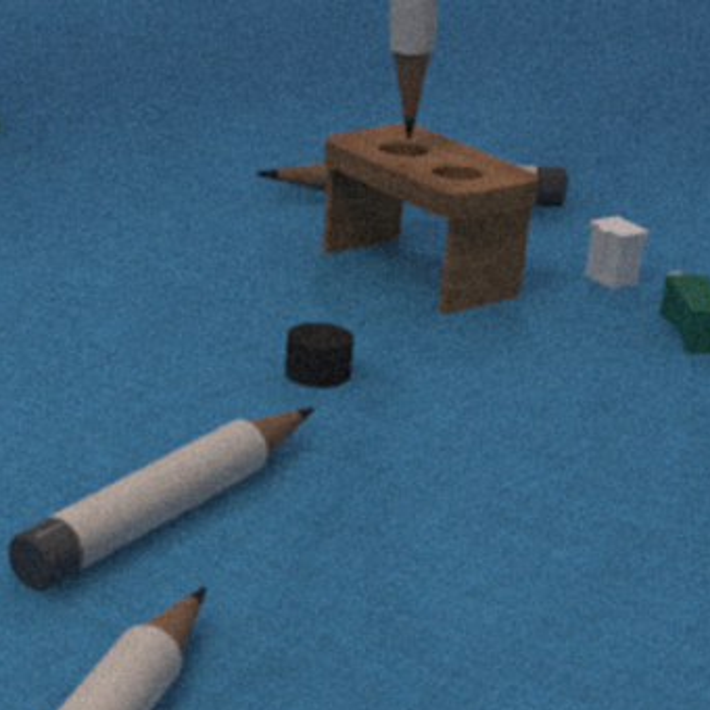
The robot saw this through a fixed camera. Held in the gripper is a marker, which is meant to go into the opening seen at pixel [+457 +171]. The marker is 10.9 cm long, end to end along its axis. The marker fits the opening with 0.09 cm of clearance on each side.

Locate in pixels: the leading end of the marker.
(409, 138)

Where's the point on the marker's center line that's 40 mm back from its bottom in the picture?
(413, 11)

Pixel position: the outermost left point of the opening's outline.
(432, 169)

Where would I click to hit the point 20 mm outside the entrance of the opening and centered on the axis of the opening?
(464, 106)

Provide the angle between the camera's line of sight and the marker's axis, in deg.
68.3 degrees

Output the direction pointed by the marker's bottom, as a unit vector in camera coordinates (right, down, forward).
[0.03, 0.82, 0.57]

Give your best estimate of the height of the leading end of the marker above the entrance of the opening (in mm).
5 mm

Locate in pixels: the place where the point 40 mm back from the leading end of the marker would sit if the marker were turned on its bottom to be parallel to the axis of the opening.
(421, 8)

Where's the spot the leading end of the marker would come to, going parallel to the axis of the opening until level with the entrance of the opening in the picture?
(407, 154)

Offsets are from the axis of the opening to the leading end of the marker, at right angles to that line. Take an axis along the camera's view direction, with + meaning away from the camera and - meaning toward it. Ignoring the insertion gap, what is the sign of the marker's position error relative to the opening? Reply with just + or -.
+

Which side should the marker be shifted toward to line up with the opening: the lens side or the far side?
the lens side

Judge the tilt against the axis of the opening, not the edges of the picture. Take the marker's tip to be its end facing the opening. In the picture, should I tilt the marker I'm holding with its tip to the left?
Yes

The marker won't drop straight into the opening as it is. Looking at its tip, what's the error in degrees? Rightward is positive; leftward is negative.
+3.2°

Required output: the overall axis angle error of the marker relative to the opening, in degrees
6.3 degrees
